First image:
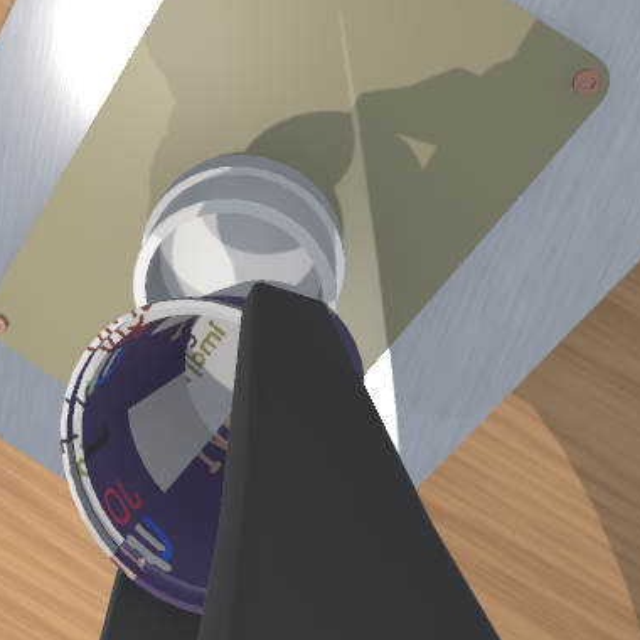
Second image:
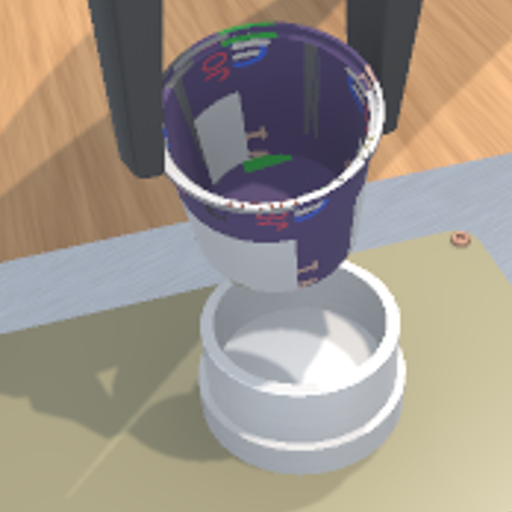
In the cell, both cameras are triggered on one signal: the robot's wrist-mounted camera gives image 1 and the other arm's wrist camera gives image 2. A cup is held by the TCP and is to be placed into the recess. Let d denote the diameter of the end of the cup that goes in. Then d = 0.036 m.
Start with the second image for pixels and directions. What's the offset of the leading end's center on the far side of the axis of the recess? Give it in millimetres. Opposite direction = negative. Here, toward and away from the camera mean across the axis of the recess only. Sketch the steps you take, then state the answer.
The second image: leading end at (277, 219), recess at (300, 318)
The first image: leading end at (269, 373), recess at (231, 296)
Let g be the gap along the axis, d the offset away from the second image's camera, and s the offset to the right in the second image
s ≈ -4.2 mm
In the second image it looks 21.9 mm out along the axis: 0.7 g + 0.71 d + 0.01 s = 21.9
In the first image it looks 10.5 mm across the axis (right is positive): 0.81 d - 0.58 s = 10.5
Solving: g = 21.2 mm, d = 10.0 mm
Answer: +10.0
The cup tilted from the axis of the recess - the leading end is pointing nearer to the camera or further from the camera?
further
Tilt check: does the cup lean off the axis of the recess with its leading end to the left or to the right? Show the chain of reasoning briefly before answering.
Leading end at (277, 219)
30 mm back along its center line: (268, 139)
If it were straight, that would be at (272, 105)
The difference has a component of 5.1 px to the left
At about 5.07 px/mm, that's 5.1 / 5.07 = 1.0 mm
Its tail end leans asin(1.0 / 30) = 2° that way, so its leading end points to the right
Answer: right
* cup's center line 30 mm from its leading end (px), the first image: (219, 431)
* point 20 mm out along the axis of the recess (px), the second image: (298, 252)
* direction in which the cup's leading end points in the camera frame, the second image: [0.00, 0.50, 0.87]
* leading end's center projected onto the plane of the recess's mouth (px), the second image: (280, 289)
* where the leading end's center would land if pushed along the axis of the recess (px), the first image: (275, 318)
